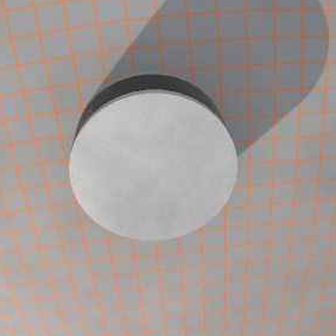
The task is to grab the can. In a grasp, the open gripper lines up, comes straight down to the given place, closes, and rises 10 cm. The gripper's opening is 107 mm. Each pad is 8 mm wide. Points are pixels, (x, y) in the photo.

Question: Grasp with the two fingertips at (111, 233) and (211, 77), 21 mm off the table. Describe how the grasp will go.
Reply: It's held firmly, and lifts cleanly.
